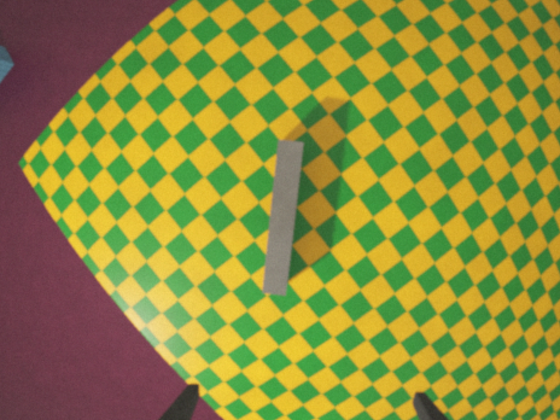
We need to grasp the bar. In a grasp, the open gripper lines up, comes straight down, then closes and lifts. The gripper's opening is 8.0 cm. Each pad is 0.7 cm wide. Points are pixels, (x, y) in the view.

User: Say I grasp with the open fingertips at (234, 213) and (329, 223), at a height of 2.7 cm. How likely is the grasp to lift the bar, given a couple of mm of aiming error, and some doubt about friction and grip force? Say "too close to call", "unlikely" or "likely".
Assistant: likely
